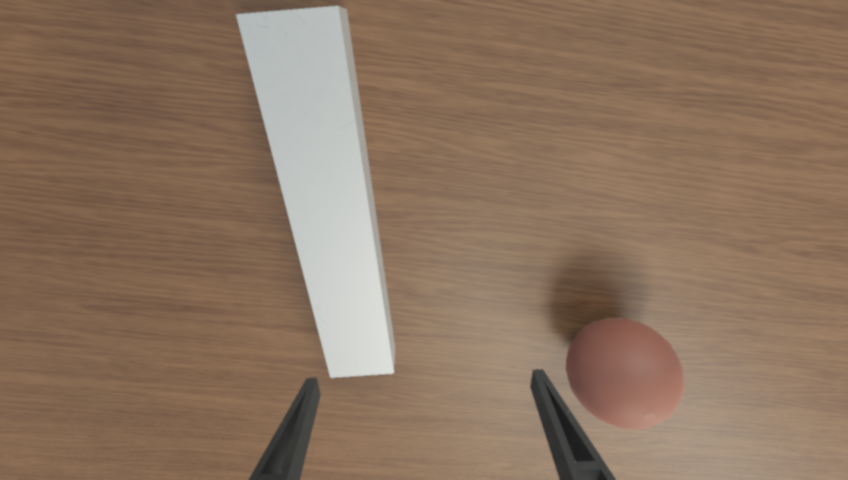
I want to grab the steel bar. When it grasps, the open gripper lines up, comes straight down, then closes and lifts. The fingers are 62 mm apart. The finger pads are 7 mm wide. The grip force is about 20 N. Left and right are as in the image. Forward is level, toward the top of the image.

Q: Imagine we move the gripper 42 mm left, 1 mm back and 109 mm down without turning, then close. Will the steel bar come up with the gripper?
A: Yes

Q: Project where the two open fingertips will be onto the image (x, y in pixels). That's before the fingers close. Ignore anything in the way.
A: (284, 227) and (399, 223)

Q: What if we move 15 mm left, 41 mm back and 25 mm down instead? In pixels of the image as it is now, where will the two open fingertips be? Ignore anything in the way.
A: (306, 408) and (462, 402)

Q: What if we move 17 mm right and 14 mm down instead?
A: (380, 351) and (571, 344)

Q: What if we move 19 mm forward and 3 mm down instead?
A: (312, 327) and (536, 319)

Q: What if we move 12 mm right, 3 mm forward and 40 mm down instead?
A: (371, 294) and (534, 288)
